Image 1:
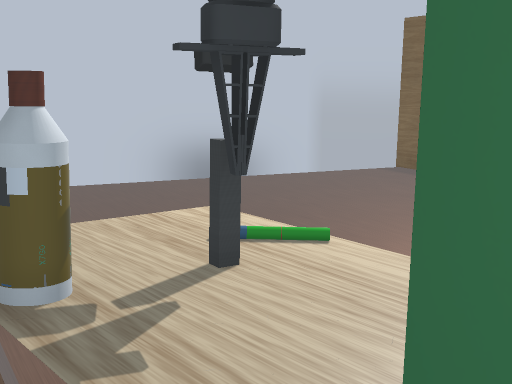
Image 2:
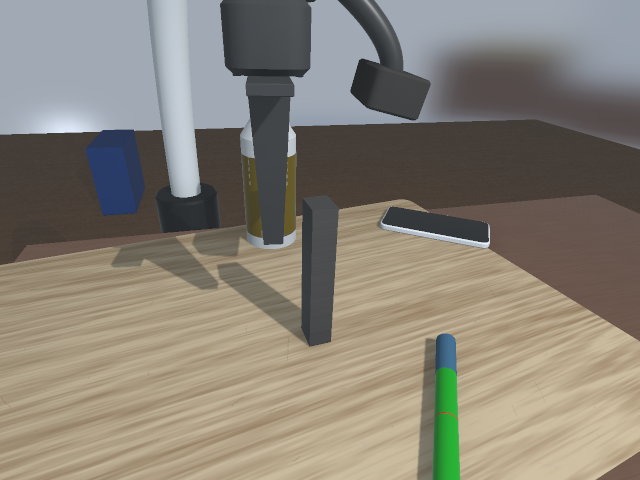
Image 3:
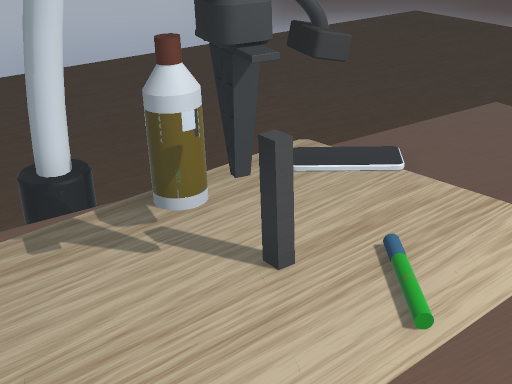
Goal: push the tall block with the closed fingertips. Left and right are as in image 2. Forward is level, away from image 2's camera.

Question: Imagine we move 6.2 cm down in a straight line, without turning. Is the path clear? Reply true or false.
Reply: true
